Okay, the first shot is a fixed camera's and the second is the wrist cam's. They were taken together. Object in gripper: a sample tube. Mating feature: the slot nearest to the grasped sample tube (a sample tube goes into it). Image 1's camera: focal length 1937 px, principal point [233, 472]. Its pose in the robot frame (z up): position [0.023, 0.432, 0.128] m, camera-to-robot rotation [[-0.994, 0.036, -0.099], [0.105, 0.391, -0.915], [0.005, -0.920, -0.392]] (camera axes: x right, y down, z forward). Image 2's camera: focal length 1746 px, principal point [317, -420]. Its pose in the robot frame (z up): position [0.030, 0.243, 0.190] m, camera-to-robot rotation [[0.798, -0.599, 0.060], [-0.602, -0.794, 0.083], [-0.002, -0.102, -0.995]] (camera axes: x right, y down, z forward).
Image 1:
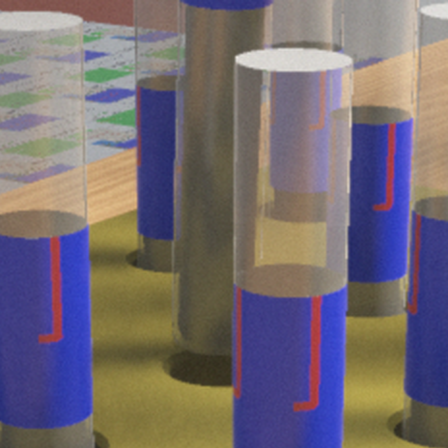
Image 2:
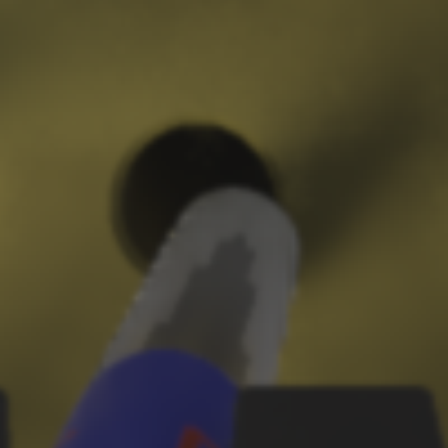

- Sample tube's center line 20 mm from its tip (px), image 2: [204, 336]
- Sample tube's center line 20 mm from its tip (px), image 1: [219, 175]
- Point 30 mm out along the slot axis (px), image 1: [221, 108]
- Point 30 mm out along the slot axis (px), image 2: [161, 330]
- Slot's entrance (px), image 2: [197, 203]

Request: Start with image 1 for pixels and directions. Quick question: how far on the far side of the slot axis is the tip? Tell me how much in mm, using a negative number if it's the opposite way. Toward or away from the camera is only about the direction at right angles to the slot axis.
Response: +4.5
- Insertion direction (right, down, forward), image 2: [0.00, 0.10, 0.99]
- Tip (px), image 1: [214, 340]
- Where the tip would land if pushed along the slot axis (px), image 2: [235, 249]
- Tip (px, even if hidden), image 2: [234, 255]

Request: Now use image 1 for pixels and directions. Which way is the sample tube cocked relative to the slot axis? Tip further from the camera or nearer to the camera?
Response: Further

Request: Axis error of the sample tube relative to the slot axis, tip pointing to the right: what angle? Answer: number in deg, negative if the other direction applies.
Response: -1.8

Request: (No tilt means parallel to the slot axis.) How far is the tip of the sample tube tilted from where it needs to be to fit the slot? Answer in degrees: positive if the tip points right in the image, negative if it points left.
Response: -1.8°
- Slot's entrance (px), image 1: [220, 366]
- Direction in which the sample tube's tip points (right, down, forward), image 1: [-0.04, 0.90, 0.43]
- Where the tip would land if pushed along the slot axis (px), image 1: [214, 353]

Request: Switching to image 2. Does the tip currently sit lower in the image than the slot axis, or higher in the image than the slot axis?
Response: Lower

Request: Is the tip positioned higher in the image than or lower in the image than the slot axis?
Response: Lower
